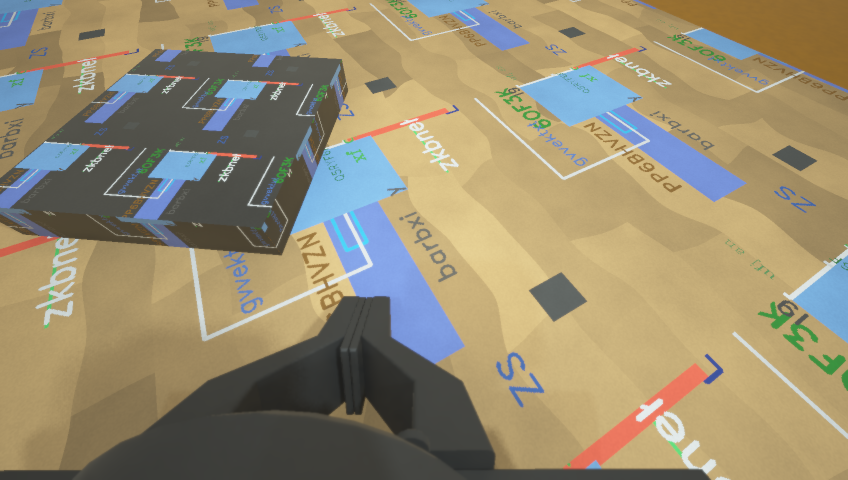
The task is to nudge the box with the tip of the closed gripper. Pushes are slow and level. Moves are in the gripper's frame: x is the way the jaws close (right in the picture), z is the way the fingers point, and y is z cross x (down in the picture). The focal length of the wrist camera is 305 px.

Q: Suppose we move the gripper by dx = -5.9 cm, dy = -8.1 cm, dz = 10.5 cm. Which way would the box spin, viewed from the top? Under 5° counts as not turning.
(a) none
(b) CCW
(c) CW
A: b

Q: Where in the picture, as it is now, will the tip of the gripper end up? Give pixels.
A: (290, 102)

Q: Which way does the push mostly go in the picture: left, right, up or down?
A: up

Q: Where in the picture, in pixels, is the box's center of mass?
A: (207, 133)
